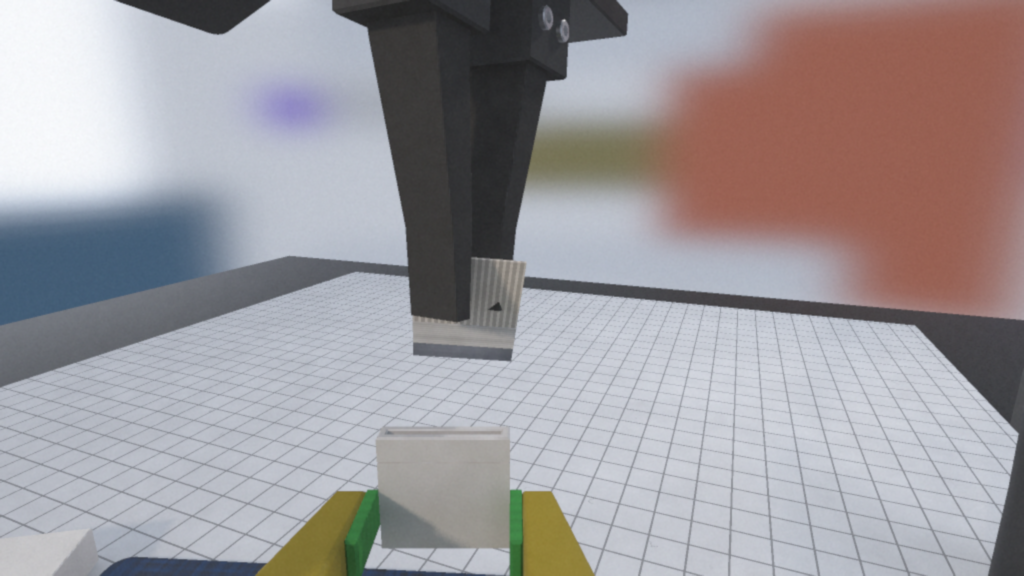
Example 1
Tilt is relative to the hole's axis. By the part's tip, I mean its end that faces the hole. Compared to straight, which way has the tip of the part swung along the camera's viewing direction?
Away from the camera
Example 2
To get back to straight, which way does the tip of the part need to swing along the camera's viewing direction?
Toward the camera
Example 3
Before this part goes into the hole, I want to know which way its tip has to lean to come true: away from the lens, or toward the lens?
Toward the lens
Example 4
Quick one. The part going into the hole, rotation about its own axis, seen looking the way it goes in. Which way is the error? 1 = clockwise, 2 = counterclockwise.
2
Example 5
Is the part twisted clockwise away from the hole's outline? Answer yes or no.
No
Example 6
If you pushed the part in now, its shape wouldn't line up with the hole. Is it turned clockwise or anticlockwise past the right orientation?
It's turned anticlockwise past it.
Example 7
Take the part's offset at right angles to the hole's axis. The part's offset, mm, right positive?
4.1 mm
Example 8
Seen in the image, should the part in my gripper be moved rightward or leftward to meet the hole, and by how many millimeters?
Leftward, 4.1 mm
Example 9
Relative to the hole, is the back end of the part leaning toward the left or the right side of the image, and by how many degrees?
Toward the right side, 3 degrees
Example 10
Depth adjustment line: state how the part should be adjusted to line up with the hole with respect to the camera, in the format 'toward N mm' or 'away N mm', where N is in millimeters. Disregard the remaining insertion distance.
toward 14.5 mm
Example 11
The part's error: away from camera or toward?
Away from the camera.
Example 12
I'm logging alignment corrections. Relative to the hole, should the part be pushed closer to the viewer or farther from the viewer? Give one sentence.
It should be pushed closer to the viewer.
